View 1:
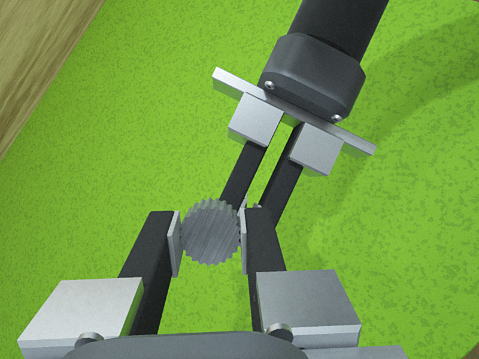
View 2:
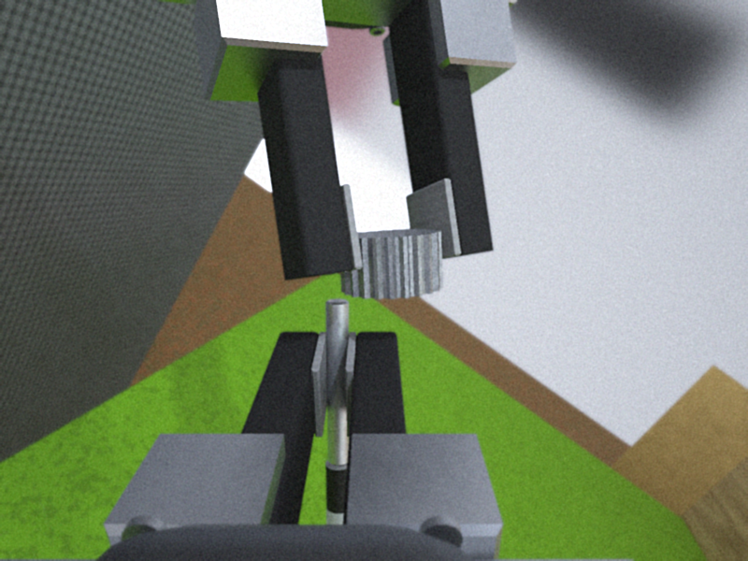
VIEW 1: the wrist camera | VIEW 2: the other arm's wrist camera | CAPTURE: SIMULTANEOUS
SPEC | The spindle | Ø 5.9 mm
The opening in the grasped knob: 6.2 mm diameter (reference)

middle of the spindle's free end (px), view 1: (237, 241)
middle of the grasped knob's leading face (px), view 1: (212, 225)
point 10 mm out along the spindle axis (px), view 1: (236, 250)
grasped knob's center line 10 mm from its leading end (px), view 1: (210, 233)
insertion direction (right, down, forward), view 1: [0.04, -0.20, 0.98]
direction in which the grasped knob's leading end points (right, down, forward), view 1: [-0.02, -0.19, 0.98]
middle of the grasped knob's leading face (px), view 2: (391, 288)
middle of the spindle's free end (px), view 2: (337, 300)
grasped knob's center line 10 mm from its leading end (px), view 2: (390, 247)
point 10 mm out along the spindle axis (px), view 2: (336, 261)
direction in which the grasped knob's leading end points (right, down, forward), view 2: [0.05, 0.98, 0.18]
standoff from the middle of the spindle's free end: 3.7 mm
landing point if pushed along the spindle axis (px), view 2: (391, 303)
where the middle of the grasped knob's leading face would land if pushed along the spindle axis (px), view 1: (213, 222)
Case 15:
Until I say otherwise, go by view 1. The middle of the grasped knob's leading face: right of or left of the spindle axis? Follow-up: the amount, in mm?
12.6 mm left
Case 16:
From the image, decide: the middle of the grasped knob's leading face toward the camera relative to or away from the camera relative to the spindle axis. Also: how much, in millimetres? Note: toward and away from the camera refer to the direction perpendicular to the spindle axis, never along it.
6.4 mm toward
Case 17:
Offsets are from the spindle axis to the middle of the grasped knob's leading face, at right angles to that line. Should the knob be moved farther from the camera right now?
Yes
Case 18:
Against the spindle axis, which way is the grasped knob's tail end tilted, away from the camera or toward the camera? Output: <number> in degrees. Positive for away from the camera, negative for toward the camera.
-1.1
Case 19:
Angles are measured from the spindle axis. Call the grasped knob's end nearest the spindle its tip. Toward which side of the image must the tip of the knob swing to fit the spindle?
Right
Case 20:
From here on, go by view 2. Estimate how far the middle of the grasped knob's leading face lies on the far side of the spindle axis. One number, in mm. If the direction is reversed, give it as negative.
-3.7
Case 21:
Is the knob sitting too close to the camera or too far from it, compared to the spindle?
Too close
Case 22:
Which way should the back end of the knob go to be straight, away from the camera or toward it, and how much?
Away from the camera, 1.7 degrees.
